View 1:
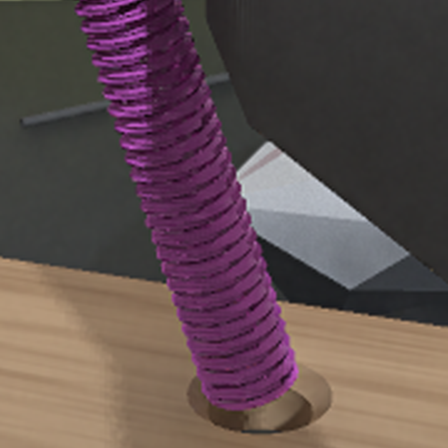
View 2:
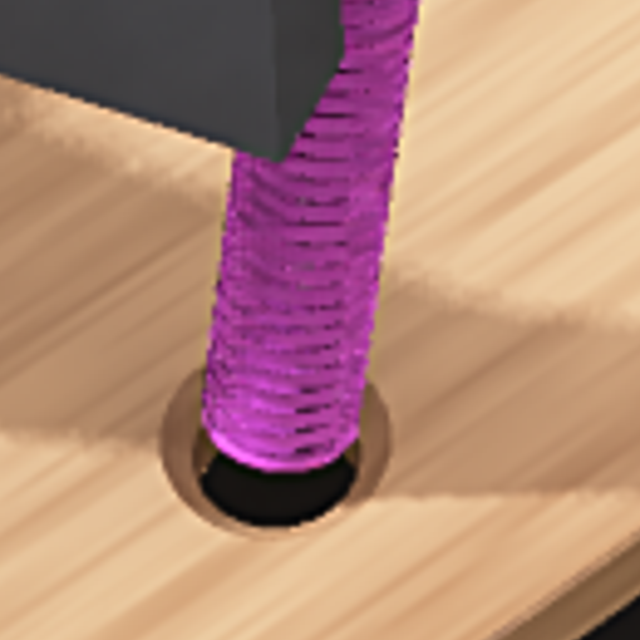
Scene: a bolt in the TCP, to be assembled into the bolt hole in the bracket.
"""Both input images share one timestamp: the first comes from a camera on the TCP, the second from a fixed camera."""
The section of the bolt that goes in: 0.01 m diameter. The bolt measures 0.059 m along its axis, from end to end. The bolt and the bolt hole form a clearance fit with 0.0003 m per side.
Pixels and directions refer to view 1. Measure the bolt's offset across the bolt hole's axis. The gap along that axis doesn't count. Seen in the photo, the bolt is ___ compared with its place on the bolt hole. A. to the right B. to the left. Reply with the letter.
B

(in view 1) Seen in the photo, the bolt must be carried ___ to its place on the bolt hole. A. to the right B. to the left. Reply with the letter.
A

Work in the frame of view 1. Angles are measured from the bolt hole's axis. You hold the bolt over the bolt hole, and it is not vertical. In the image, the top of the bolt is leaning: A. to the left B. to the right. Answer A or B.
A
